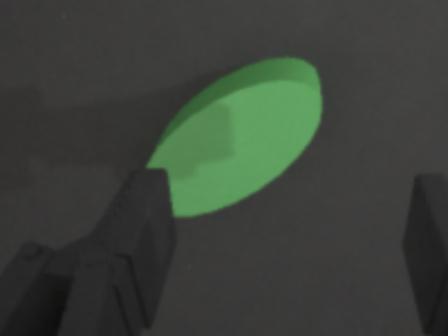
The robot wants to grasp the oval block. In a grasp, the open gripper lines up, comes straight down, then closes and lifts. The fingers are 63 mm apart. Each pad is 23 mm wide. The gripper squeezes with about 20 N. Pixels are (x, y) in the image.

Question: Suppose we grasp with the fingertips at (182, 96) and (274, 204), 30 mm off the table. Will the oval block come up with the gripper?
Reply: No.
